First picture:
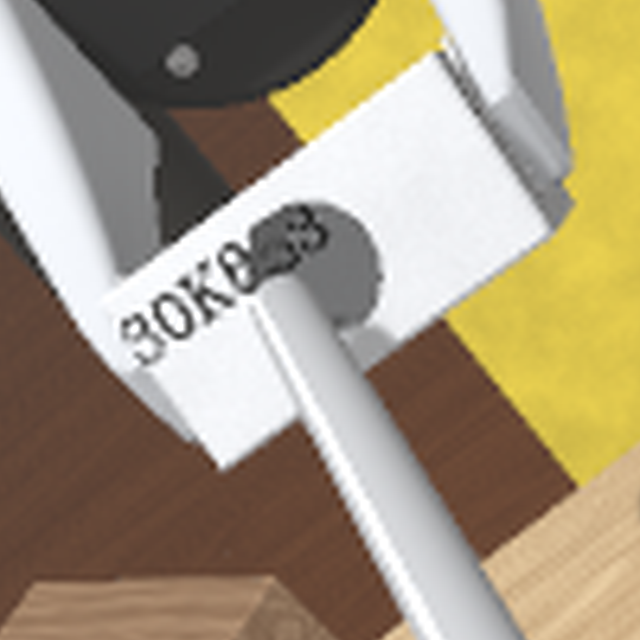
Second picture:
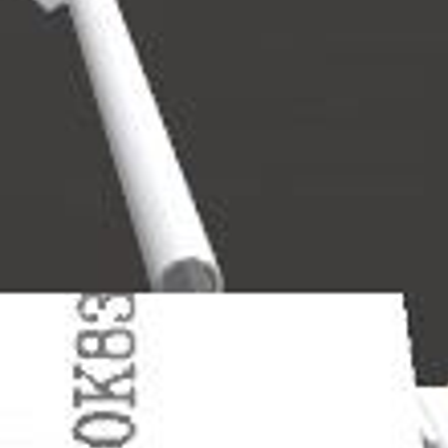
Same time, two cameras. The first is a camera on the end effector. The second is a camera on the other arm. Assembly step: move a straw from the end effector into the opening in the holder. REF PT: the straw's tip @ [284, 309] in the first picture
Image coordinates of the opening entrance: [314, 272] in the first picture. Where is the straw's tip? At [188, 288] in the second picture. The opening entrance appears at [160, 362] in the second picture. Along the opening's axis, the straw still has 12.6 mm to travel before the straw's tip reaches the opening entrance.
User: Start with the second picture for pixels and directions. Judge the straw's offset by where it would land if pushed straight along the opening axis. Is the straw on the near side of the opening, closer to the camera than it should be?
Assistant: No
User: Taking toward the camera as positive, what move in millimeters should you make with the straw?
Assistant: 2 mm
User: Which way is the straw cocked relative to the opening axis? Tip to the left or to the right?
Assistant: right
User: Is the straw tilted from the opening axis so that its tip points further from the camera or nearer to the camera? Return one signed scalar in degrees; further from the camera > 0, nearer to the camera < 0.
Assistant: -19
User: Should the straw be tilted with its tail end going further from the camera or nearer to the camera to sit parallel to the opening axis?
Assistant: nearer
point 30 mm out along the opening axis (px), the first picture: [275, 294]
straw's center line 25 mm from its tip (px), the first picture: [320, 372]
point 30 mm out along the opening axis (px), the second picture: [159, 174]
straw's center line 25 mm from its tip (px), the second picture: [157, 196]
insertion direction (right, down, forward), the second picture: [0.00, 0.83, -0.55]
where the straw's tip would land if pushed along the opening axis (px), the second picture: [190, 371]
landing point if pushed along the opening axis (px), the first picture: [301, 299]
